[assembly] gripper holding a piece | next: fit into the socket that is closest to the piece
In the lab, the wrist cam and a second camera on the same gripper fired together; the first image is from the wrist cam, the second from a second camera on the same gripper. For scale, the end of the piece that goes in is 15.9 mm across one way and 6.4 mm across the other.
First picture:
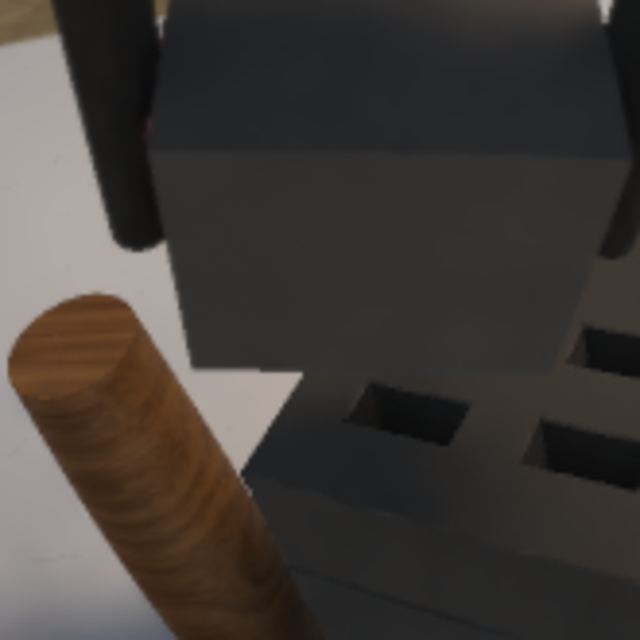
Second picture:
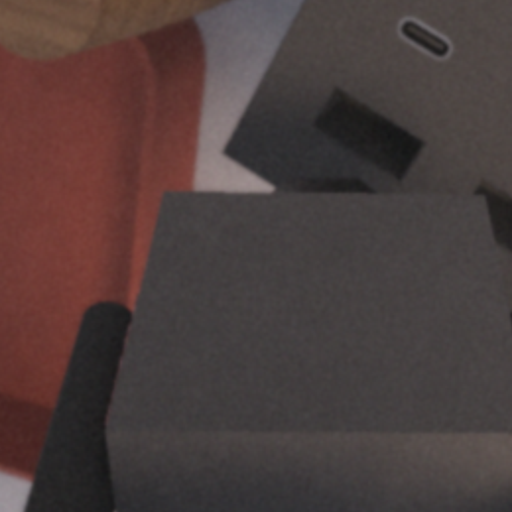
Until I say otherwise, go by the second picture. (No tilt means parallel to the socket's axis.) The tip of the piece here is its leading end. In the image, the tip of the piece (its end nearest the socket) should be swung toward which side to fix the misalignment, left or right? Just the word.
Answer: right
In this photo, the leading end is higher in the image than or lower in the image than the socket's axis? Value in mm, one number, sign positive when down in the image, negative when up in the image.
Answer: +3.8
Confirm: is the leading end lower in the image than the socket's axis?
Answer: Yes
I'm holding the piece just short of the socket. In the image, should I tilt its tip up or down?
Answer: Down
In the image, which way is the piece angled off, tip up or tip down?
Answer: Tip up
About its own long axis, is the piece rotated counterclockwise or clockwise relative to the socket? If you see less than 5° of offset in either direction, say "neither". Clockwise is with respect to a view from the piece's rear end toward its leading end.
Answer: Counterclockwise
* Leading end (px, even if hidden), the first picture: (364, 353)
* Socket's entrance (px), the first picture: (406, 411)
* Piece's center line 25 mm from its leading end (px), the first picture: (373, 252)
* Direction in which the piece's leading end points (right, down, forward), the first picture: [0.02, 0.48, 0.88]
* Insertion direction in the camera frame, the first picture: [0.28, 0.67, 0.69]
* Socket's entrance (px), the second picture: (367, 134)
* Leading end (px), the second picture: (324, 189)
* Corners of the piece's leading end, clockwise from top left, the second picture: (290, 177), (359, 178), (358, 201), (290, 200)
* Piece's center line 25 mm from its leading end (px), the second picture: (323, 298)
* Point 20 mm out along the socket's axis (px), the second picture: (335, 172)
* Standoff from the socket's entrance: 17.9 mm
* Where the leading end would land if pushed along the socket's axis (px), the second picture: (353, 154)
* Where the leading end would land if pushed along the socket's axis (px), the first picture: (393, 433)
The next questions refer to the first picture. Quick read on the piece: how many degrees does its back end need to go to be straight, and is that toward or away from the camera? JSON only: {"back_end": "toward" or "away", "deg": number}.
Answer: {"back_end": "away", "deg": 18.5}
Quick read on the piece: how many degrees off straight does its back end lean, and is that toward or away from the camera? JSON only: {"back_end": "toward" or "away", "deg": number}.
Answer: {"back_end": "toward", "deg": 18.5}
